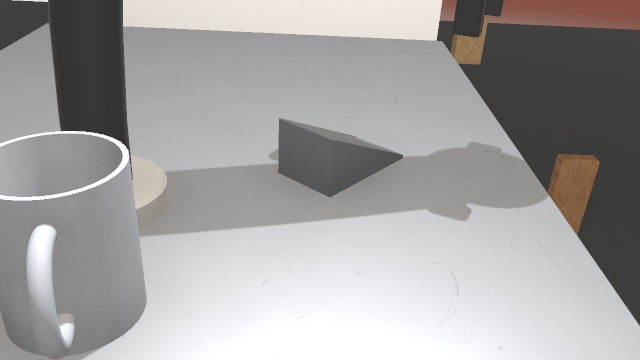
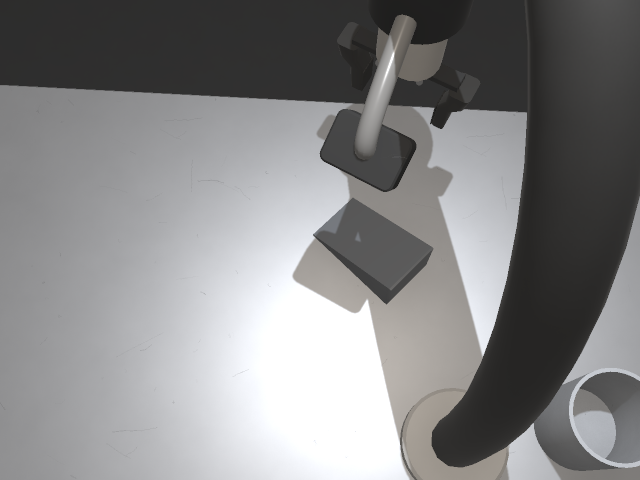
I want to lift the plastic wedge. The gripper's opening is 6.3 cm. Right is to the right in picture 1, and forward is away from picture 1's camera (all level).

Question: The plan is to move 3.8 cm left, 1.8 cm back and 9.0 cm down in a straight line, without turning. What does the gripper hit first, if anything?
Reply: Nothing
